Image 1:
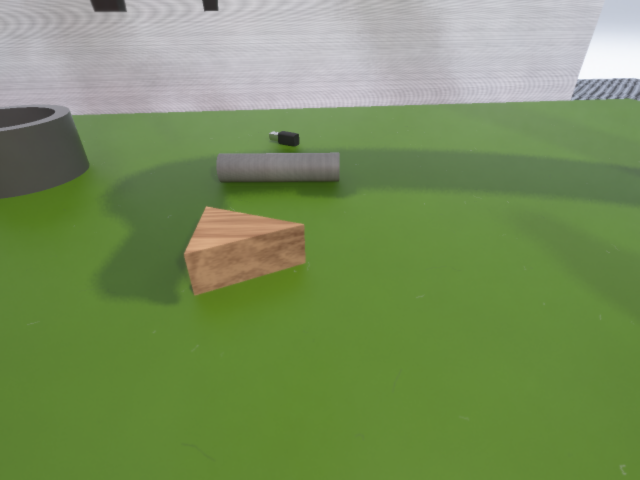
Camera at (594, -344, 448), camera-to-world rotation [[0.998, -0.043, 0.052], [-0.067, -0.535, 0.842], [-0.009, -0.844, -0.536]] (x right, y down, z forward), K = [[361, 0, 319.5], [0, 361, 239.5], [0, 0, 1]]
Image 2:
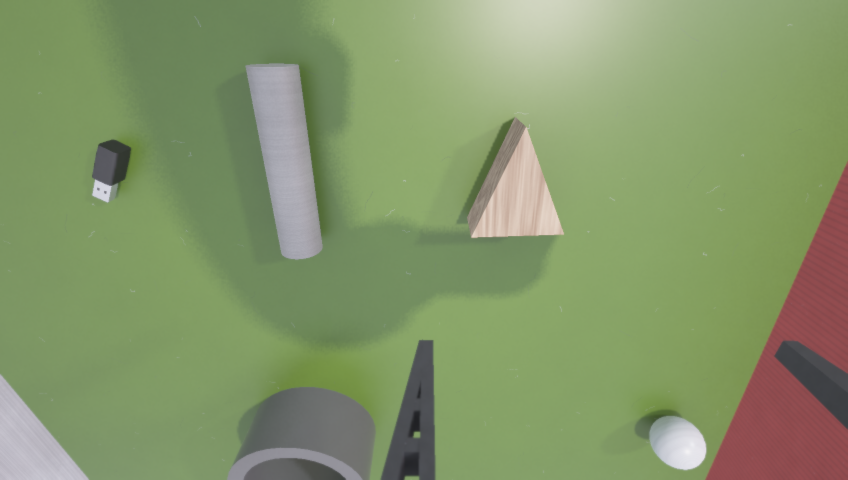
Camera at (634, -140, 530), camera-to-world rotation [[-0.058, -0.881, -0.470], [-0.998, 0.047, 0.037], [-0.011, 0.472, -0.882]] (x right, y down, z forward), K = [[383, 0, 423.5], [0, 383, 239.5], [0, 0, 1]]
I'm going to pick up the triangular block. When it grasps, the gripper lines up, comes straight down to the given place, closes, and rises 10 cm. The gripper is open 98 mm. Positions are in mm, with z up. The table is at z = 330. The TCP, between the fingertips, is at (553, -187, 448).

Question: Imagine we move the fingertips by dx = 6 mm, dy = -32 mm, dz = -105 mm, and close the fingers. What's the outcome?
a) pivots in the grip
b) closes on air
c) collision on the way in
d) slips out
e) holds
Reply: c
